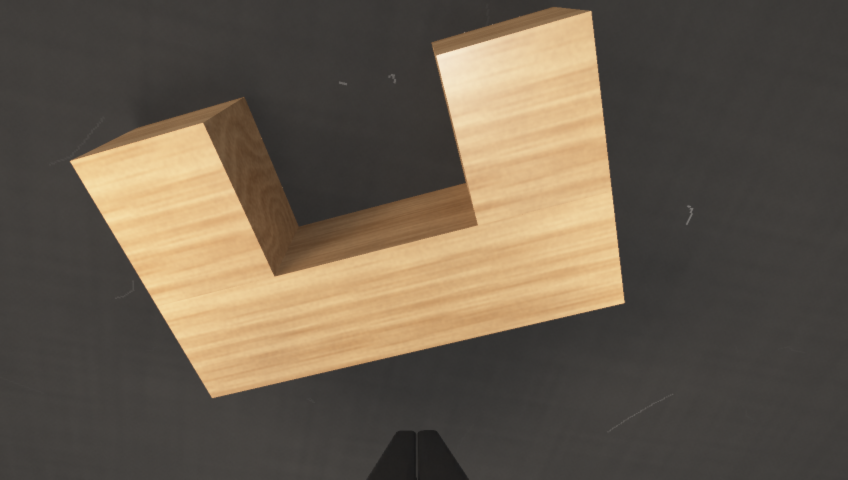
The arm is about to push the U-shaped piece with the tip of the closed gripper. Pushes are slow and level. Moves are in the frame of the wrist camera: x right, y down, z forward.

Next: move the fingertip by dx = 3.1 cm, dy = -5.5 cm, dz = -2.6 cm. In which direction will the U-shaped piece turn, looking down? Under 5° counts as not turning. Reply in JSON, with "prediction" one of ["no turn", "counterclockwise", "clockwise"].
{"prediction": "counterclockwise"}

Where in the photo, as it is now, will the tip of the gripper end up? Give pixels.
[601, 189]

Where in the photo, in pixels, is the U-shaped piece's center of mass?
[379, 230]

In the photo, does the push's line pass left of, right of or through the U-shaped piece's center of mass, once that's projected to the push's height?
Right of it
